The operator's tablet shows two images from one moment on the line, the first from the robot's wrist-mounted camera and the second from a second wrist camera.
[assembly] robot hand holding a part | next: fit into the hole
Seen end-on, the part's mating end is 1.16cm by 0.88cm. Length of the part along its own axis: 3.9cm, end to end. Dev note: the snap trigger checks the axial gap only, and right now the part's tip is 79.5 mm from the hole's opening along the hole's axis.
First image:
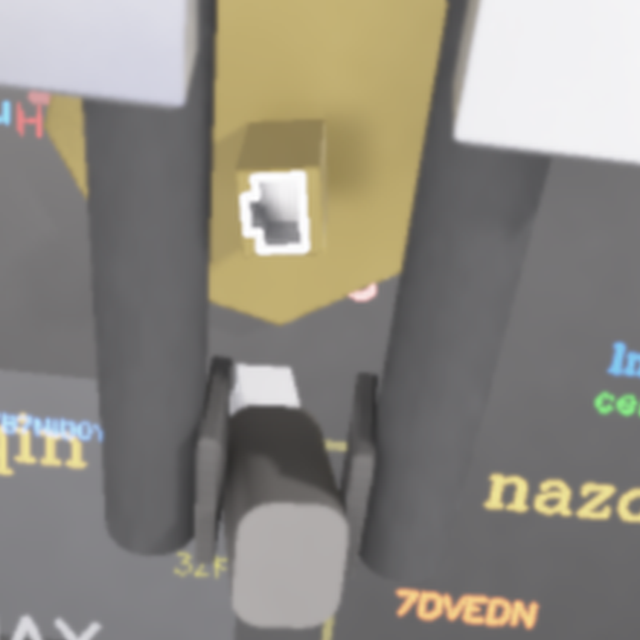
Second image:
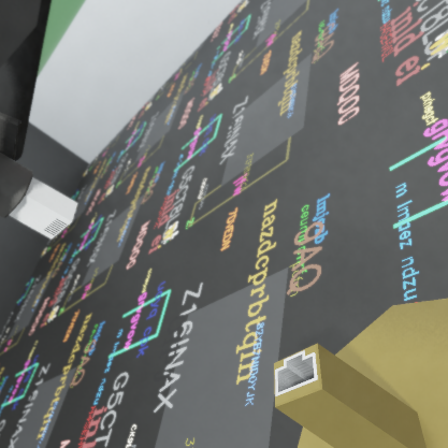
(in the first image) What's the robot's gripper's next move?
Tilt the part's rear end 7.7 degrees to the left and 2.7 degrees further from the camera, pivoting on its tip. Roll it 9.3 degrees anticlockwise, as seen from its rear end. Shift the part 0.1 cm to the left. Then slide it straight in.

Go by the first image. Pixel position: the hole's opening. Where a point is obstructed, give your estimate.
(280, 213)

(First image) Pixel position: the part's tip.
(260, 408)

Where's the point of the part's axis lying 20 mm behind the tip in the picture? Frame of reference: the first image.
(273, 479)

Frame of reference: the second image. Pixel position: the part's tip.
(65, 221)

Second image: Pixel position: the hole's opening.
(295, 374)

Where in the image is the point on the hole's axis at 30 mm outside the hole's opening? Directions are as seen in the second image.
(210, 315)

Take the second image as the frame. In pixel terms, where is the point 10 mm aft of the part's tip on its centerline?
(34, 204)

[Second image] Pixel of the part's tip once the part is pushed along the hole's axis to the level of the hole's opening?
(293, 379)

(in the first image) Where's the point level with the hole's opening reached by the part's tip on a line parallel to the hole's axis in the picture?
(287, 217)

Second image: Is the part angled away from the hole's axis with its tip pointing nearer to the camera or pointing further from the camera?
further

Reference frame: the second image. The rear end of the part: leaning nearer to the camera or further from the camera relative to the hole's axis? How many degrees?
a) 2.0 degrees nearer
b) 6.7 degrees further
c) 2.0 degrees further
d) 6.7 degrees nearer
d
